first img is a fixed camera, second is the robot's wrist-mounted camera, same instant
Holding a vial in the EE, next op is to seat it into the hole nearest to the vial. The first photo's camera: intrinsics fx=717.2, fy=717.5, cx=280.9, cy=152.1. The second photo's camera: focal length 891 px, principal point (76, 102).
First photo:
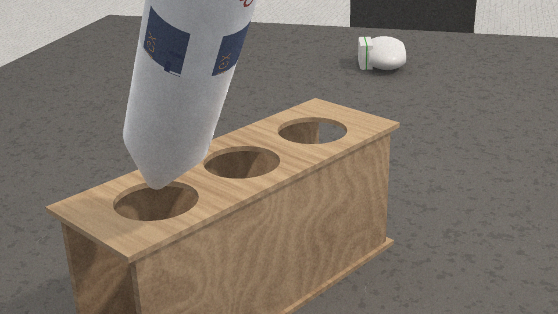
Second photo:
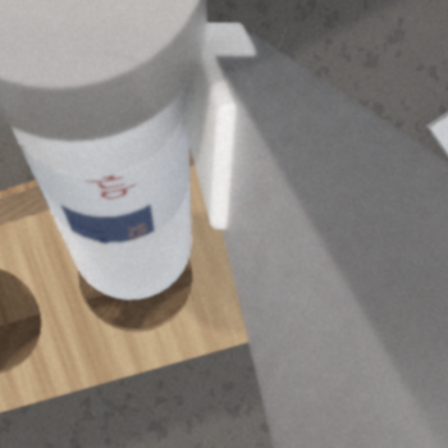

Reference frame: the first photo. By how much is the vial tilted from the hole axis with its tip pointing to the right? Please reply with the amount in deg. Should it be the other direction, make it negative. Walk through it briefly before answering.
Tip at (156, 181)
50 mm back along its center line: (181, 77)
If it were straight, that would be at (140, 30)
The difference has a component of 34.7 px to the right
At about 3.55 px/mm, that's 34.7 / 3.55 = 9.8 mm
Its rear end leans asin(9.8 / 50) = 11° that way, so its tip points to the left
Answer: -11
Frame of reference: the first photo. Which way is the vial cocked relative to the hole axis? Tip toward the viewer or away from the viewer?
Away
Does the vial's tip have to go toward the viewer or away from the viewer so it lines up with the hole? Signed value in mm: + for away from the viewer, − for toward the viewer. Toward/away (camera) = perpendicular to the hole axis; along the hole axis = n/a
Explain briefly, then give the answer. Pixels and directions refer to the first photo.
The first photo: tip at (156, 181), hole at (156, 199)
The second photo: tip at (137, 268), hole at (135, 276)
Let g be the gap along the axis, d the offset away from the first photo's camera, and s the offset to the right in the first photo
s ≈ 0.6 mm
In the first photo it looks 6.0 mm out along the axis: 0.89 g + 0.46 d = 6.0
In the second photo it looks -2.1 mm out along the axis: 0.29 g + 0.93 d - 0.21 s = -2.1
Solving: g = 9.3 mm, d = -5.0 mm
Answer: +5.0
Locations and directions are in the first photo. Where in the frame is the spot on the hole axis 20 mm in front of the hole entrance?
(150, 145)
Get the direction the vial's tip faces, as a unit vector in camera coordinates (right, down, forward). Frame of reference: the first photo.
[-0.27, 0.60, 0.75]
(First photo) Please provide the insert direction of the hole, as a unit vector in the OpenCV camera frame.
[0.02, 0.91, 0.41]
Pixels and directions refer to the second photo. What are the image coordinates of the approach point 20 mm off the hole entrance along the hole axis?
(132, 303)
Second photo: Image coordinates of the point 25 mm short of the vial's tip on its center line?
(130, 237)
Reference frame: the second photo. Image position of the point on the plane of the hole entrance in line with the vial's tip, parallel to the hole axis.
(138, 257)
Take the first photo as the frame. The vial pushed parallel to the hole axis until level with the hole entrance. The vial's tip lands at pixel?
(158, 206)
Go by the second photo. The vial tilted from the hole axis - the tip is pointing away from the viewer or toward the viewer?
Away
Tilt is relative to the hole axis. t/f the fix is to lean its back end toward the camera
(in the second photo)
false
